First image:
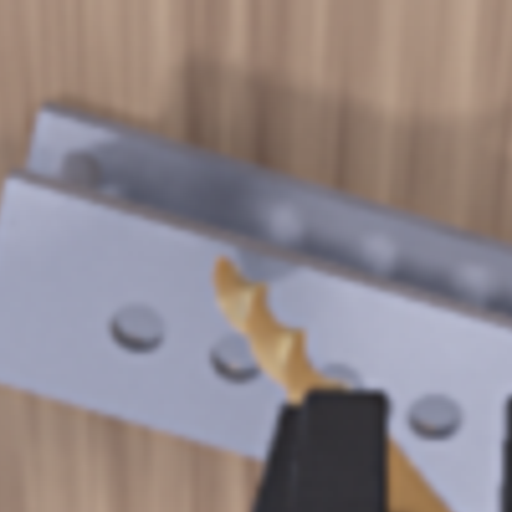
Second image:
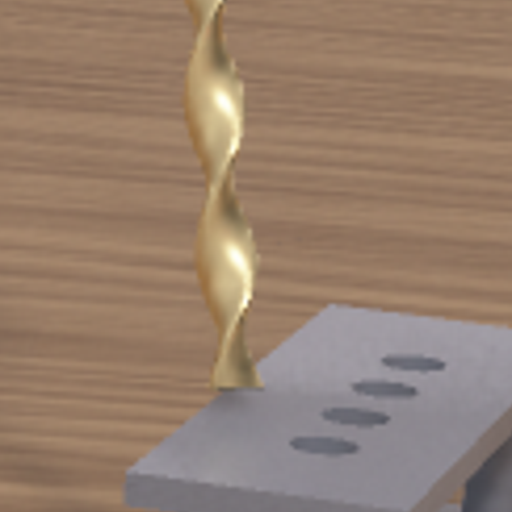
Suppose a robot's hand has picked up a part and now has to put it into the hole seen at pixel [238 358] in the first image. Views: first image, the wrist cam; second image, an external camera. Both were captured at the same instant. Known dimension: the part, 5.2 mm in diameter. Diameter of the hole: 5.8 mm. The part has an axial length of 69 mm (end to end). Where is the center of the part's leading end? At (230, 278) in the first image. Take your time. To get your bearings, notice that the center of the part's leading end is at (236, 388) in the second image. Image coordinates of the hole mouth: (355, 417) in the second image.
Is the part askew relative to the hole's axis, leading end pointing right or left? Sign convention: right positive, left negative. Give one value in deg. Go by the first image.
-17.7
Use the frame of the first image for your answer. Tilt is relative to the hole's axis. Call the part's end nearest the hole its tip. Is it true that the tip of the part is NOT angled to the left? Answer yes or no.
no
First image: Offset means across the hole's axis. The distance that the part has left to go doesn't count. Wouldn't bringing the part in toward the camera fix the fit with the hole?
No
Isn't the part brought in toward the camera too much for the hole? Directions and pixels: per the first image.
Yes
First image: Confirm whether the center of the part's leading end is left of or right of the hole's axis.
left
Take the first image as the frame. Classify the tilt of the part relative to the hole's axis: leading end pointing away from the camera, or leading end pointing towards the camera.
away
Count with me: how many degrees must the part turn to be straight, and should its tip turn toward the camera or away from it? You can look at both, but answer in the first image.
12.2 degrees, toward the camera.
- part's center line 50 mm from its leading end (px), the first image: (387, 484)
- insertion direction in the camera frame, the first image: [0.09, -0.56, 0.83]
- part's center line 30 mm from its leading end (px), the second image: (209, 36)
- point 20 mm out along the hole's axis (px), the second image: (374, 184)
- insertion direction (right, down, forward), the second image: [-0.08, 0.98, 0.21]
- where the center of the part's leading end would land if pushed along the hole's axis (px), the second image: (234, 410)
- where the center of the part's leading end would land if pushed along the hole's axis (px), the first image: (232, 269)
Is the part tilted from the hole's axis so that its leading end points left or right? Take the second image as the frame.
right
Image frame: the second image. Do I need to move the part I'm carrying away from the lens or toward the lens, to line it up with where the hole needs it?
I need to move it away from the lens.
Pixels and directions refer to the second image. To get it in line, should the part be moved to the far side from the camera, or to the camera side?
To the far side from the camera, 1.0 mm.
